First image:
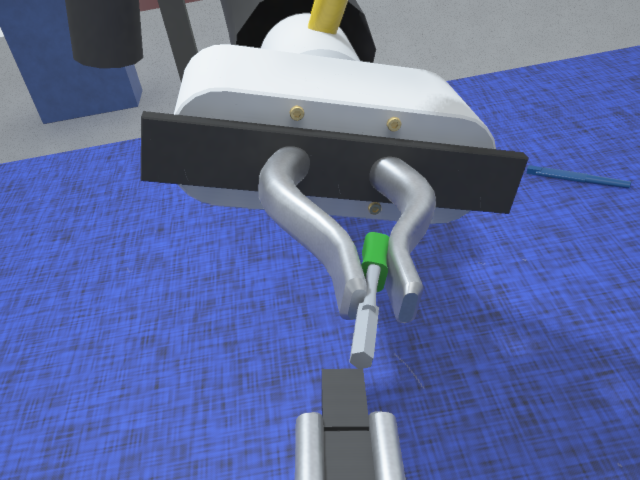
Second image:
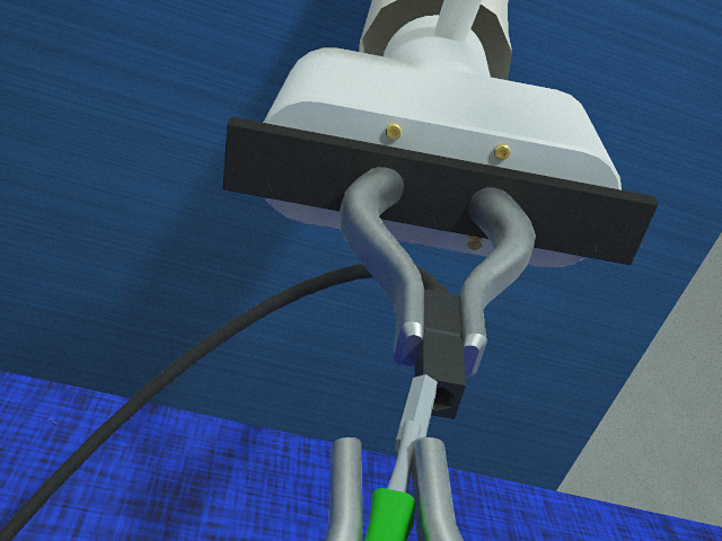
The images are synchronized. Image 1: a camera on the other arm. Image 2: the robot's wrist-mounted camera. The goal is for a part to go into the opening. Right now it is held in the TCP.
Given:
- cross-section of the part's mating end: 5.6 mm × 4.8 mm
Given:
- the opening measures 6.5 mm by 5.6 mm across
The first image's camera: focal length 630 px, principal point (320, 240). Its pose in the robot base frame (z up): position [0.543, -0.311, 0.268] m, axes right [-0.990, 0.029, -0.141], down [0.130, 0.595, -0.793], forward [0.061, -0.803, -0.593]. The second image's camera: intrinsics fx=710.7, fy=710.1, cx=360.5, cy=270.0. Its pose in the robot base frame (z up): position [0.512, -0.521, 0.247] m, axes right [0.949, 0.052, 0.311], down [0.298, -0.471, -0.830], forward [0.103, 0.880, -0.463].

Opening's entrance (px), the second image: (439, 399)
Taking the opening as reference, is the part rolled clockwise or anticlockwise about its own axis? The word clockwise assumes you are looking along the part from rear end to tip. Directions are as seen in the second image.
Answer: Anticlockwise
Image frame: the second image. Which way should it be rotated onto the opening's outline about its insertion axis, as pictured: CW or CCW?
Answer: CW
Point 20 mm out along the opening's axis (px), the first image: (338, 326)
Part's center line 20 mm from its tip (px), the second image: (406, 456)
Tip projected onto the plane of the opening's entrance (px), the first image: (362, 367)
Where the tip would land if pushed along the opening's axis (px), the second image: (424, 377)
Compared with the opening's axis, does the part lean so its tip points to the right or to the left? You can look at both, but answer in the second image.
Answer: Right
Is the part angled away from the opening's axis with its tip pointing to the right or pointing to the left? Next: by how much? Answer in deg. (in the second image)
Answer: Right, 9°
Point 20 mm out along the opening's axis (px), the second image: (440, 473)
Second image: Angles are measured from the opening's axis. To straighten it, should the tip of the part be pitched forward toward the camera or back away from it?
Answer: The tip should be pitched forward toward the camera.
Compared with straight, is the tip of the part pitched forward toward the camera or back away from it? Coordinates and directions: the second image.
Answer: The tip is pitched back away from the camera.
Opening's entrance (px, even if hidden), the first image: (342, 385)
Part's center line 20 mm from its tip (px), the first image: (368, 304)
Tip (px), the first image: (361, 360)
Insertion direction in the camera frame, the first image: [0.02, 0.52, -0.85]
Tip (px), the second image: (424, 384)
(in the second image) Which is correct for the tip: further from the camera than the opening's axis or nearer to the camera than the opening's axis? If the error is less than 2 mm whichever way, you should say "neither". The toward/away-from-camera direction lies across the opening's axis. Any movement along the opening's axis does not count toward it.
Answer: Nearer
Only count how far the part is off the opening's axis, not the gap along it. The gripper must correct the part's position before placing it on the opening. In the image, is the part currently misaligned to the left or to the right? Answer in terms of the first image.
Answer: To the right
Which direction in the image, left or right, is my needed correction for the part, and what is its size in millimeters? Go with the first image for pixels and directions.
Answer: Left, 4.6 mm
